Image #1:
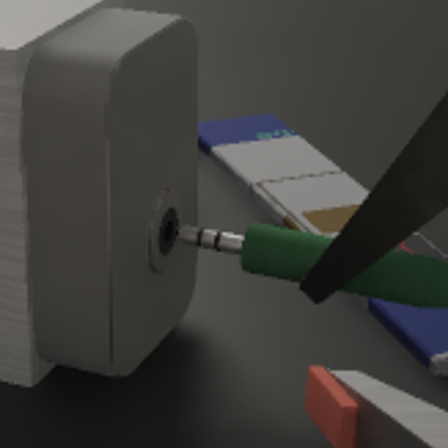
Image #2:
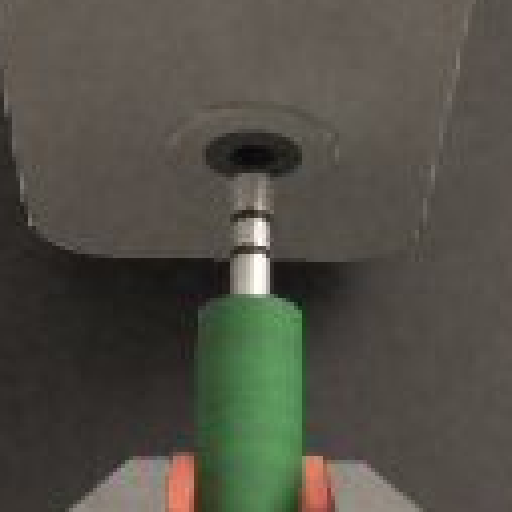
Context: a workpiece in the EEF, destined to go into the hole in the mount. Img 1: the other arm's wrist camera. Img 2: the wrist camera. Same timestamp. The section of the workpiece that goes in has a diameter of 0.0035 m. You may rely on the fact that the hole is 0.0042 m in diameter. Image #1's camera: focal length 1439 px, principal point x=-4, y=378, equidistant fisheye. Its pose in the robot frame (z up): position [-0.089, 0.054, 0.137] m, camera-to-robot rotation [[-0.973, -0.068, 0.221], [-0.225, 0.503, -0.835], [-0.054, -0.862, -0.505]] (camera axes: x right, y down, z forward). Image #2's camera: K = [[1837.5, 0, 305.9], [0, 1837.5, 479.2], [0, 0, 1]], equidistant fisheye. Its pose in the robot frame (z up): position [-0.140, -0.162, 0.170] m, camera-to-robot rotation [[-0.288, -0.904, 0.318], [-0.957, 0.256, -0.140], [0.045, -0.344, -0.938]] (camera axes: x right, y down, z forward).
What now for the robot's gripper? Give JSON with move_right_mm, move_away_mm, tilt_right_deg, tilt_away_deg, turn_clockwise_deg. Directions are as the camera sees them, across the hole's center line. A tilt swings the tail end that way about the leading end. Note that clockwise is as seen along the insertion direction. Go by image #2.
{"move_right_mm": 0.0, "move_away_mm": 0.0, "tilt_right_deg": 0, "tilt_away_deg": 0, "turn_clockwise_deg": 0}
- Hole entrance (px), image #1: x=168, y=231
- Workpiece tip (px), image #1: x=178, y=233
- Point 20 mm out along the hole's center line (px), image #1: x=269, y=251
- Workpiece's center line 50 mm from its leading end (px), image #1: x=440, y=285
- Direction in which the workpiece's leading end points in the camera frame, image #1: [-0.87, -0.21, 0.45]
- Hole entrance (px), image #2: x=252, y=156
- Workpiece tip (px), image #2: x=252, y=176
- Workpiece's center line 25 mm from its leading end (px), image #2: x=247, y=434
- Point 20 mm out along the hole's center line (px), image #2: x=249, y=357
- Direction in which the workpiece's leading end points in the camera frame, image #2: [0.00, -0.94, 0.34]
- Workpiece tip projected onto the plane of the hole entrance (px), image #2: x=252, y=156
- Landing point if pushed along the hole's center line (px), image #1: x=168, y=231
